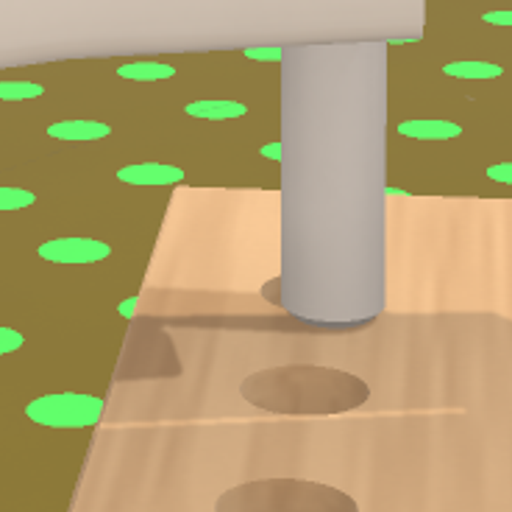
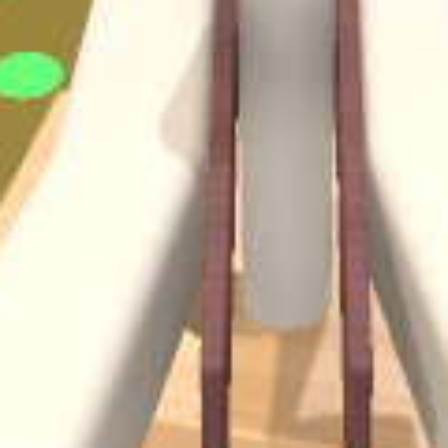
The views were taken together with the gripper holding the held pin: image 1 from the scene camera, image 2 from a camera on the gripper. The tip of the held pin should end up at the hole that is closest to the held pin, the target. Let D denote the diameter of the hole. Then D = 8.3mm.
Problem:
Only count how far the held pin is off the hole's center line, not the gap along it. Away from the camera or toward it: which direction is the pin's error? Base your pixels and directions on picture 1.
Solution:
Toward the camera.

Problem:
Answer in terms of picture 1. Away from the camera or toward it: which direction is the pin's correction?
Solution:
Away from the camera.

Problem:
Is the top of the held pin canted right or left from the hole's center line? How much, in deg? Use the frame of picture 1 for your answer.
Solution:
0.0 degrees

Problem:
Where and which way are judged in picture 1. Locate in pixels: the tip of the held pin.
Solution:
[333, 313]

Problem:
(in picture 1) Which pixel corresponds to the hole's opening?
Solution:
[319, 291]

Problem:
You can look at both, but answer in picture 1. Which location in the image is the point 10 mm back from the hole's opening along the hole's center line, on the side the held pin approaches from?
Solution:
[319, 152]

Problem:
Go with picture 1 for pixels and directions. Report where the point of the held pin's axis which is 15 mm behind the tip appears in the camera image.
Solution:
[333, 99]

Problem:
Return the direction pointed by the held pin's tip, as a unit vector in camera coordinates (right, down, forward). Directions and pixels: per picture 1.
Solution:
[0.01, 0.99, 0.13]

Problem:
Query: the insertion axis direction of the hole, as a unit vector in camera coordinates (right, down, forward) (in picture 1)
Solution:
[0.01, 0.99, 0.13]

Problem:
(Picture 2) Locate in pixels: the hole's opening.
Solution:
[229, 307]

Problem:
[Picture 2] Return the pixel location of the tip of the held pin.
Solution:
[286, 305]

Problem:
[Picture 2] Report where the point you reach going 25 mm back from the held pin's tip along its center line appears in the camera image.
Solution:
[286, 59]

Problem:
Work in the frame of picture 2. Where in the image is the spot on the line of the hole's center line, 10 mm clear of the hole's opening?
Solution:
[227, 214]

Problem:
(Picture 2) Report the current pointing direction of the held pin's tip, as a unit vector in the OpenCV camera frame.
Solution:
[0.00, 0.81, 0.58]

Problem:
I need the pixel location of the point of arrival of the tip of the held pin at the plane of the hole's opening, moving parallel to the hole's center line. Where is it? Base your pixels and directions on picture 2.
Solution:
[286, 306]

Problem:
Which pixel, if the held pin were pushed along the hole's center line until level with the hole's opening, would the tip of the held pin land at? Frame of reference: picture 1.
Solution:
[333, 315]
